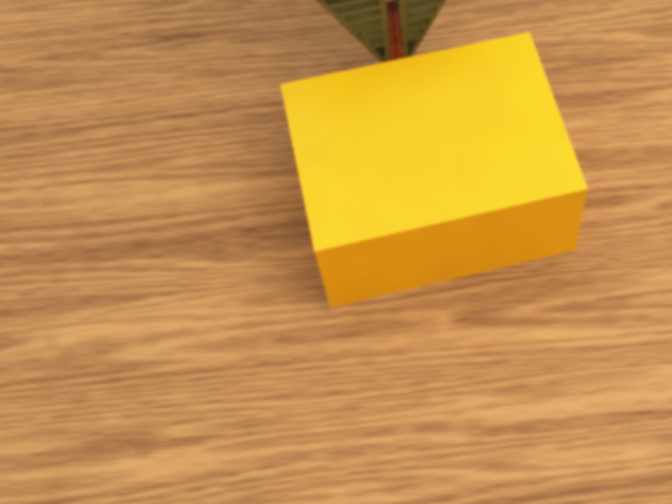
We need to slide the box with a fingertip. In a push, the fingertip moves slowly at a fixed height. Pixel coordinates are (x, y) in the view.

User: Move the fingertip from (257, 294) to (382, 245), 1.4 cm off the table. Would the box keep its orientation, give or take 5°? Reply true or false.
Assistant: false
